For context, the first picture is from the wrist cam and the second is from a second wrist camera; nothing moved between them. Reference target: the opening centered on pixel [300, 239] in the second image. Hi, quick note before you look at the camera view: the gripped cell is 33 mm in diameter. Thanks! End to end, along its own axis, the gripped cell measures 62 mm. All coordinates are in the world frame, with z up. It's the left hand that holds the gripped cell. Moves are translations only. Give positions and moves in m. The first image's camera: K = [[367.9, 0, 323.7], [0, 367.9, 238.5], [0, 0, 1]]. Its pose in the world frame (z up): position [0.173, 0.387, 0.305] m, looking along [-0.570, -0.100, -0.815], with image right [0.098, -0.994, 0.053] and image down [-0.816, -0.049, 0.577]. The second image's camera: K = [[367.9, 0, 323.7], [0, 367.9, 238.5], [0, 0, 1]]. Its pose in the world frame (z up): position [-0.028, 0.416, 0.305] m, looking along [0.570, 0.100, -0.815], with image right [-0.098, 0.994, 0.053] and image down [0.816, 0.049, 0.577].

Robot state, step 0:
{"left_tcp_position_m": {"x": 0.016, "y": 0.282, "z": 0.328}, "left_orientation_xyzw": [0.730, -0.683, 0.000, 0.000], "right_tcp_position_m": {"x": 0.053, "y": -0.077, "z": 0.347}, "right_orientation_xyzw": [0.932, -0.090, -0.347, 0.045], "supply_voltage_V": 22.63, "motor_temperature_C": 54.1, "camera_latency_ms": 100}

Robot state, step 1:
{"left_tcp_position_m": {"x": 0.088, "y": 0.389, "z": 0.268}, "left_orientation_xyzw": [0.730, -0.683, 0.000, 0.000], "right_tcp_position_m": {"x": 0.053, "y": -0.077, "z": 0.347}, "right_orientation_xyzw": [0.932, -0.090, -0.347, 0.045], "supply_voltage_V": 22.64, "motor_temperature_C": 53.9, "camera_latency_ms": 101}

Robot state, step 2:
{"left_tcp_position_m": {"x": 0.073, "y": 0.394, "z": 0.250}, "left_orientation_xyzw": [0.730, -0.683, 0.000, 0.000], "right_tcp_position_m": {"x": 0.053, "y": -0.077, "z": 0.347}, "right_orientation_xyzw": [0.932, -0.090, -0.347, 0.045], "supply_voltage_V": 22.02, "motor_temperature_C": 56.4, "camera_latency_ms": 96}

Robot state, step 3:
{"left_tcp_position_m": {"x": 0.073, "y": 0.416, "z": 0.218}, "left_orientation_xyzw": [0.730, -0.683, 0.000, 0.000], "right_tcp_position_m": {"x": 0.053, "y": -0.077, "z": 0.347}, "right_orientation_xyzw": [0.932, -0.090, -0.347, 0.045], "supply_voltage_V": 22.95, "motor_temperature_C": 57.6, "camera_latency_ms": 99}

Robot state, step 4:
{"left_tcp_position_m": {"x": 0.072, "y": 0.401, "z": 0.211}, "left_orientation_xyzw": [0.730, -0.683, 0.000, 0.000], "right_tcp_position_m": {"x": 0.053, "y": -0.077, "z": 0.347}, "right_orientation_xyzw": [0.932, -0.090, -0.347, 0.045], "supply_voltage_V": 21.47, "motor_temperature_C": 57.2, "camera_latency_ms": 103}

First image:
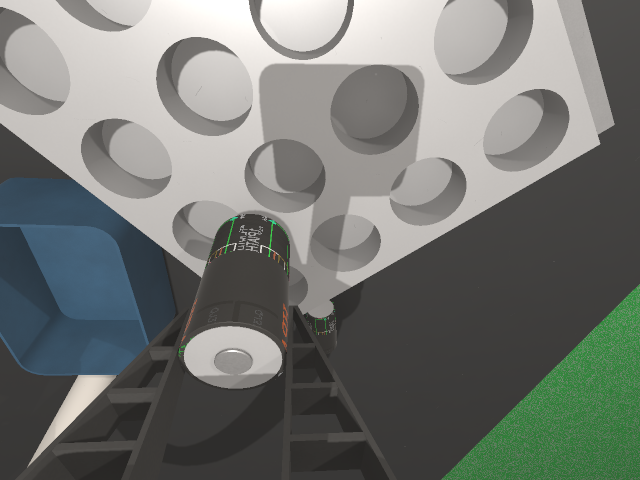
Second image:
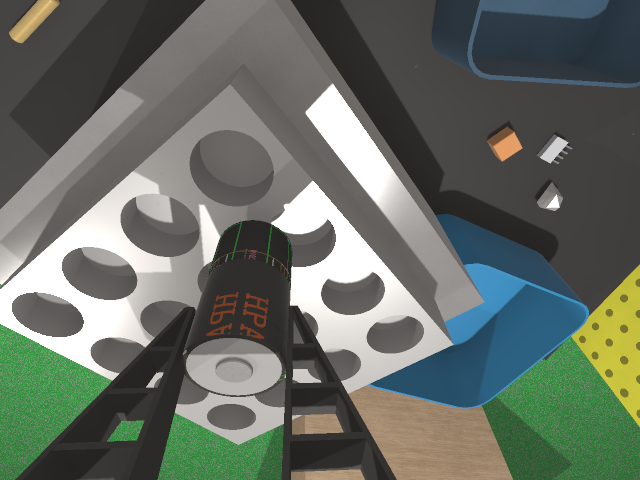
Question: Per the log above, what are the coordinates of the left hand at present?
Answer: {"x": 0.072, "y": 0.401, "z": 0.211}
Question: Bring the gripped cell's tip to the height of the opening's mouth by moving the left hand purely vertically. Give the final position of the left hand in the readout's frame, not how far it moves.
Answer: {"x": 0.072, "y": 0.401, "z": 0.202}
